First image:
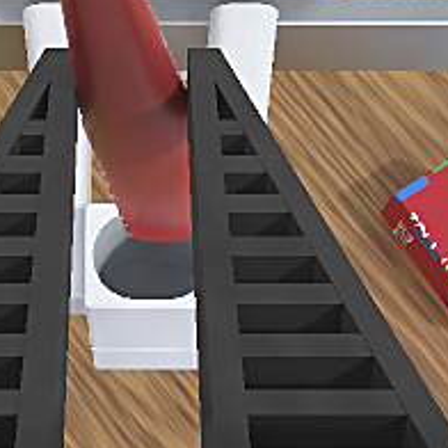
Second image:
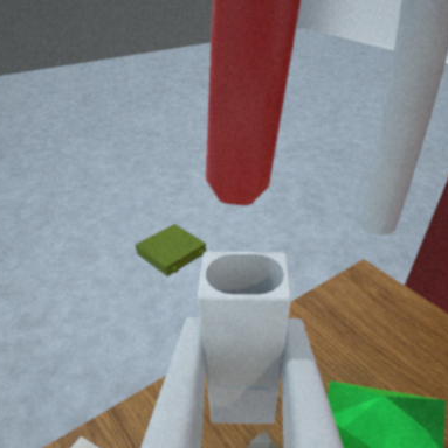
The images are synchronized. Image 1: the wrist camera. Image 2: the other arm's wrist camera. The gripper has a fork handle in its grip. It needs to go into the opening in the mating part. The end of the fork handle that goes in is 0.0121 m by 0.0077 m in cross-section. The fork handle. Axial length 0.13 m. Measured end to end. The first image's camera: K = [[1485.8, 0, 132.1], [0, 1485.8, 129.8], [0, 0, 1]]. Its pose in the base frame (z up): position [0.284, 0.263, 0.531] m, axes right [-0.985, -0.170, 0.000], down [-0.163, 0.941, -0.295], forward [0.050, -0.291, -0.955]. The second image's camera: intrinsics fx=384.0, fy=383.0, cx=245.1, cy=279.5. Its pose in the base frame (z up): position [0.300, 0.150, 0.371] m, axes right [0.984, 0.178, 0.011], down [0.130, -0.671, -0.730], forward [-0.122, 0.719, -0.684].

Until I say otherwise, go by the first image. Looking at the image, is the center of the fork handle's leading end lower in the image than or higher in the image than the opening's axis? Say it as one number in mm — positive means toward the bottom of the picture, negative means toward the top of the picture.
-0.2

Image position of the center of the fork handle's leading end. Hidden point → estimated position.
[168, 220]

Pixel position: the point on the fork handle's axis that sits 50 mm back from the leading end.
[133, 103]

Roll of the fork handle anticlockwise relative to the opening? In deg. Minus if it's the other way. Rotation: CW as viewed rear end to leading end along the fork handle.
0

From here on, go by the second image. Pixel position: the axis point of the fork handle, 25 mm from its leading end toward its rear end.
[250, 54]

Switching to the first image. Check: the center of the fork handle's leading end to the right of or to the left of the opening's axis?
right

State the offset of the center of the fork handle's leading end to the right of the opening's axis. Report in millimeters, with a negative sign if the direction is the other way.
1.9

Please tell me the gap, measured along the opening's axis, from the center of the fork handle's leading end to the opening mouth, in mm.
20.1 mm

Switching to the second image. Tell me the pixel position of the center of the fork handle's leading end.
[235, 198]

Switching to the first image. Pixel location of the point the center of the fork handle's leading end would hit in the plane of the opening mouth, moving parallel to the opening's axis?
[165, 253]

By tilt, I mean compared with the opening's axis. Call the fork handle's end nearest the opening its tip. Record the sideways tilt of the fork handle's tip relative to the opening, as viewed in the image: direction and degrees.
Right, 6°

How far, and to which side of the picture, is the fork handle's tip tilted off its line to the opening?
6° to the right

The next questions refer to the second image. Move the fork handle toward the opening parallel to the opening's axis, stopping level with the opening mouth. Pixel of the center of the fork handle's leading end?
[236, 273]

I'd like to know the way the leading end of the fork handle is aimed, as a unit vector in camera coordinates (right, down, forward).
[-0.11, 0.72, 0.69]

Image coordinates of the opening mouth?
[244, 273]

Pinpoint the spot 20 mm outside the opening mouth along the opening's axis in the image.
[245, 198]

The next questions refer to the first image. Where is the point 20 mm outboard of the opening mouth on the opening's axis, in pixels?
[154, 221]

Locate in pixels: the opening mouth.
[152, 254]

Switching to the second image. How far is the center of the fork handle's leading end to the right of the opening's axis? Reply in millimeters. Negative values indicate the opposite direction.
-1.9
